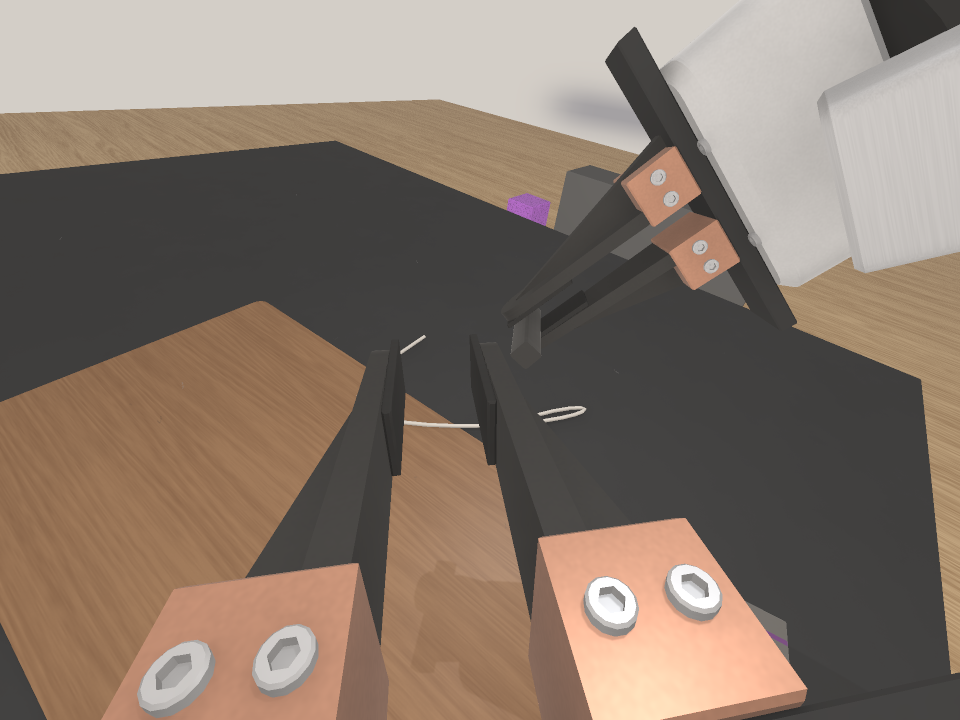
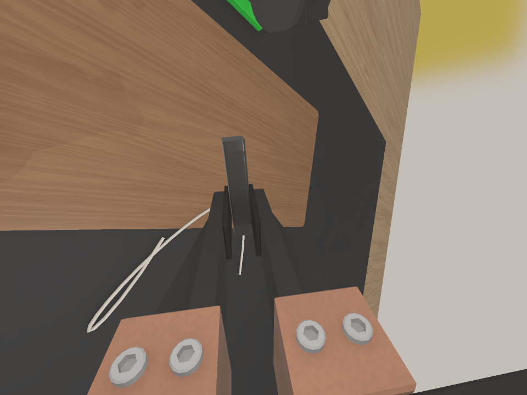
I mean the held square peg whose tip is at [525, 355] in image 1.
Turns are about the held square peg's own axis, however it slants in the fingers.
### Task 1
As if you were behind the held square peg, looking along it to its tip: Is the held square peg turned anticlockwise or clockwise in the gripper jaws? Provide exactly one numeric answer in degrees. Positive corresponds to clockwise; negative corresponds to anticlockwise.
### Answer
6.9
